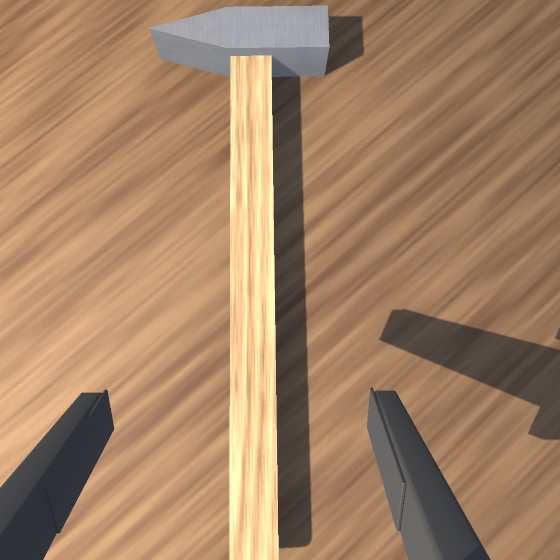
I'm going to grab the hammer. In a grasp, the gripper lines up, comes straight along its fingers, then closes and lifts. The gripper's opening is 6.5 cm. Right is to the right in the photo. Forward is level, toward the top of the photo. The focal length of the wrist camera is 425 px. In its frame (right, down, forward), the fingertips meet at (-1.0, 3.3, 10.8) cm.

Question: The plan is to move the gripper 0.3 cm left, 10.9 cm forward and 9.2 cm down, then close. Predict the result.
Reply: It's held firmly, and lifts cleanly.
